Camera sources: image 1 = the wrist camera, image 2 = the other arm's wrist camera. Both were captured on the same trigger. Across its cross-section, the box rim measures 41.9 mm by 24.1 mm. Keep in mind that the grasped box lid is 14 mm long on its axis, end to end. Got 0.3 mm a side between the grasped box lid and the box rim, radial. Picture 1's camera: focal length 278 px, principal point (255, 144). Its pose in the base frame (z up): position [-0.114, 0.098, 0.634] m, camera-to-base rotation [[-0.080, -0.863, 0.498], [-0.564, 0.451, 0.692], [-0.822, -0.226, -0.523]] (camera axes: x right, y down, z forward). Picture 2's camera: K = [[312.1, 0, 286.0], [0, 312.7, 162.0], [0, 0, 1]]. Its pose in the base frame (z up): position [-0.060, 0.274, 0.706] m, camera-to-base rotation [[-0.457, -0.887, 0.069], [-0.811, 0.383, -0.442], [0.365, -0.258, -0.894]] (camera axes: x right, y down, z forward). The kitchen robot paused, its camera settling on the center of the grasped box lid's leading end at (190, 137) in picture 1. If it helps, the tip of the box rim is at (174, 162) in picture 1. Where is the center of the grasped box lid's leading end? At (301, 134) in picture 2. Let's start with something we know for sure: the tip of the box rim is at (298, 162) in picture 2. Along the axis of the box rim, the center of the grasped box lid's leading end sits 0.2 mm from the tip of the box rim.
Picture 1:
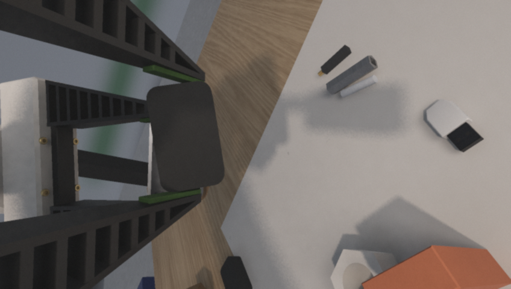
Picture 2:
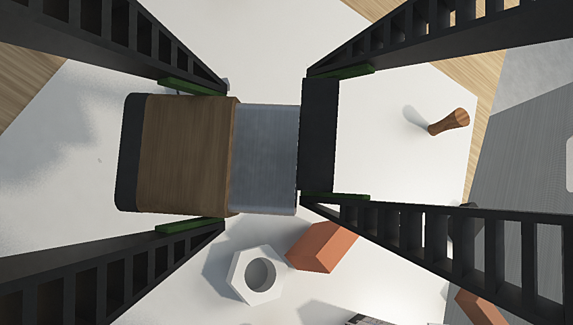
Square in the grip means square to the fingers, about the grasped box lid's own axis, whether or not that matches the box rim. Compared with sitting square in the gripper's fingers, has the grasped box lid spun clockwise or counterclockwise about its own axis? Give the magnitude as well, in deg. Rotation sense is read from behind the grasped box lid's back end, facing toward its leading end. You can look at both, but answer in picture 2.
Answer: counterclockwise, 11 deg

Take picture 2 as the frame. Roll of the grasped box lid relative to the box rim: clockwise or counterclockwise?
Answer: counterclockwise

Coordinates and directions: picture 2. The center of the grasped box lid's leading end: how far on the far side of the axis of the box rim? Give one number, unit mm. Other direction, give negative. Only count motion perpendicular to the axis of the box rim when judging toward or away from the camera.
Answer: +8

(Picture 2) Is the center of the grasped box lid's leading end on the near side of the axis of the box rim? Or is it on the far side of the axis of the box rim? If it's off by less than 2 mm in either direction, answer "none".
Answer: far side

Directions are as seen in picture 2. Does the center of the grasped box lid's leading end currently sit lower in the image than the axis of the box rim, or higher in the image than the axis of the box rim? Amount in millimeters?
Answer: higher, 11 mm

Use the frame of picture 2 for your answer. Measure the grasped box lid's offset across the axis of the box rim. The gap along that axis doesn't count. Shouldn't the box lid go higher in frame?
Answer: No

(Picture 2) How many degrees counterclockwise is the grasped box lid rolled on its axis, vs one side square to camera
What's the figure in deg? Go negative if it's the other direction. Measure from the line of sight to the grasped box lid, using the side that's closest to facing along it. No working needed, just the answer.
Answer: +1
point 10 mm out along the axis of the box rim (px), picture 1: (171, 164)
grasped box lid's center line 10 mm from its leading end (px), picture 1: (187, 136)
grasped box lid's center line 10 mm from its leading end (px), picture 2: (324, 135)
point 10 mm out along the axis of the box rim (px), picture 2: (323, 163)
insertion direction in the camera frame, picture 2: [-1.00, -0.05, 0.08]
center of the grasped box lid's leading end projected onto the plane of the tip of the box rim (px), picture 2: (300, 134)
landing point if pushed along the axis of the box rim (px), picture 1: (190, 137)

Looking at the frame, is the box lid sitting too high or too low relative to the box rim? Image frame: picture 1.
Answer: Too high

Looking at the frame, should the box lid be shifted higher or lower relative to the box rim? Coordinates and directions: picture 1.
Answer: Lower
